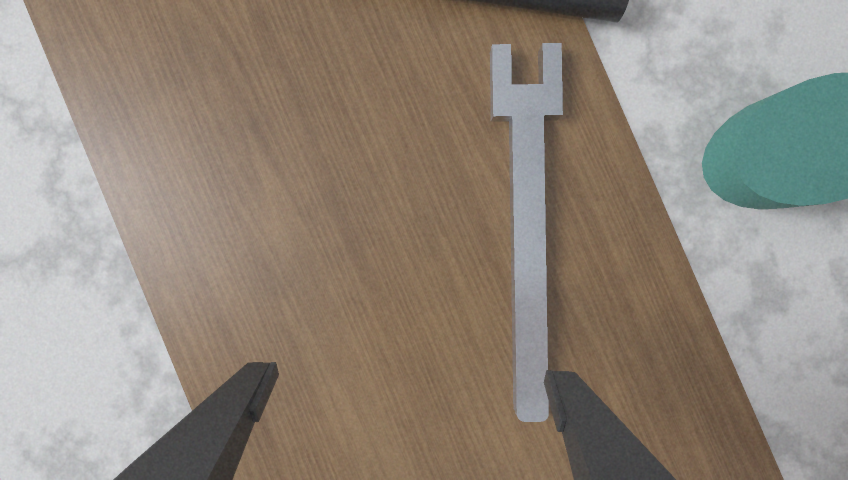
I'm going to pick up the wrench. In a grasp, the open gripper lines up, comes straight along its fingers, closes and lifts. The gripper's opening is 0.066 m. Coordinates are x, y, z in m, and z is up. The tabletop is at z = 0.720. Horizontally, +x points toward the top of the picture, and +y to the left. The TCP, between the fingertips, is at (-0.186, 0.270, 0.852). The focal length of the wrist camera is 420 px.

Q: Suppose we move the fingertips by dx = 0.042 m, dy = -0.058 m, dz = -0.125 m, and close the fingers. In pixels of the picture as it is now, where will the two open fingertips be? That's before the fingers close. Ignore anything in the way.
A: (469, 222) and (591, 225)

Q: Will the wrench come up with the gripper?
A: Yes

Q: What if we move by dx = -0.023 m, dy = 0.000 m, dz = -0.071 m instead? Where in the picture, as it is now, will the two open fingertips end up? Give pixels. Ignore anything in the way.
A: (340, 373) and (499, 378)
